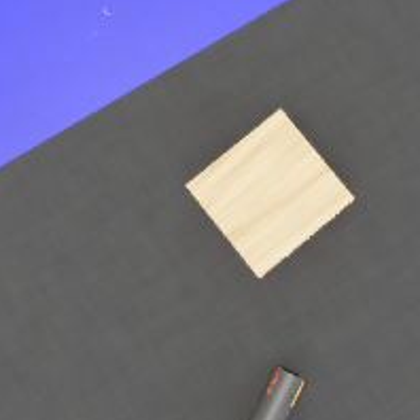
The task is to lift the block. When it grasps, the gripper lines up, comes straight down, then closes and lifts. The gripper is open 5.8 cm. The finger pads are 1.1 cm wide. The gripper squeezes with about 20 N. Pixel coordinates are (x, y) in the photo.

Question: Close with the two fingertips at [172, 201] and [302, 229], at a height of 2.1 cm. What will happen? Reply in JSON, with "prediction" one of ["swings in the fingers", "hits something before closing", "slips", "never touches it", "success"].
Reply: {"prediction": "hits something before closing"}
